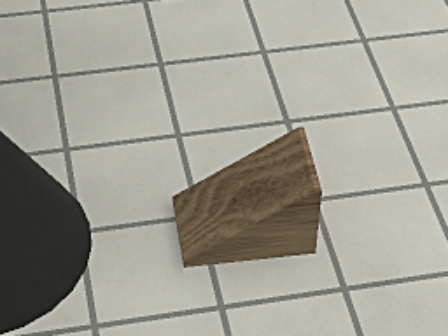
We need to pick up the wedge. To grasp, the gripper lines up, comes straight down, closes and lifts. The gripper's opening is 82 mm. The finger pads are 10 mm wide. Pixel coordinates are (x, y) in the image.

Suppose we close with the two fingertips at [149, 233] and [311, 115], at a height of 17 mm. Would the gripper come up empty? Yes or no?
Yes
